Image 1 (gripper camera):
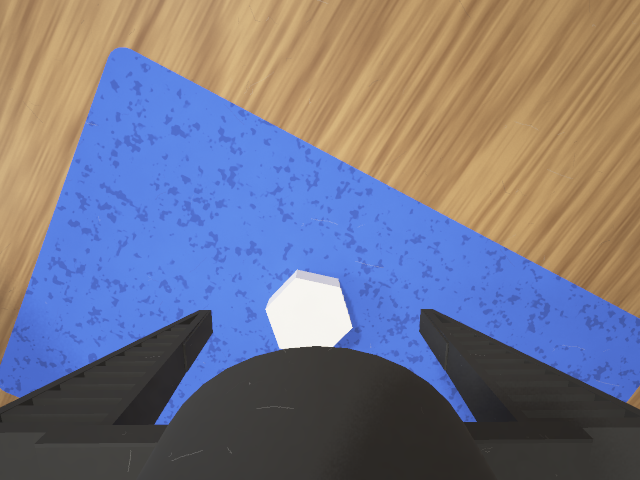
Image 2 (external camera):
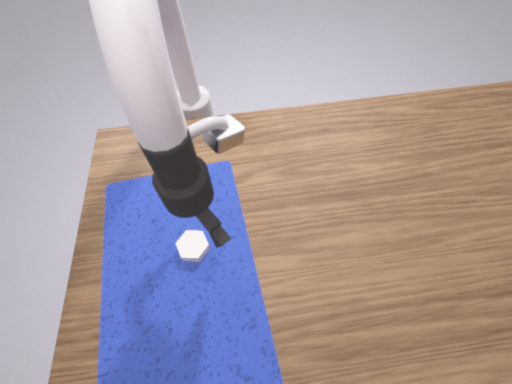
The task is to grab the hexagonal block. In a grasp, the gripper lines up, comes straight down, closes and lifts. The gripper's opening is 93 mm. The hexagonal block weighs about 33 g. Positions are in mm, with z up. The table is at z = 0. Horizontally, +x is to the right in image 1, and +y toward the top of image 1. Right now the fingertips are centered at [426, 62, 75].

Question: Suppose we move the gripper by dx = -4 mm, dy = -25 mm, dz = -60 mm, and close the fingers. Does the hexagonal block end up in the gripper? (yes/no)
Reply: yes

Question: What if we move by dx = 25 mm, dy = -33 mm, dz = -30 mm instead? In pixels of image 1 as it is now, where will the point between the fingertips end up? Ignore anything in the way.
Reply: [361, 351]

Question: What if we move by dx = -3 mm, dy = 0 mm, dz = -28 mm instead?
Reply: [310, 297]

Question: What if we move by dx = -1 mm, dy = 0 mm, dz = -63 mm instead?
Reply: [314, 277]
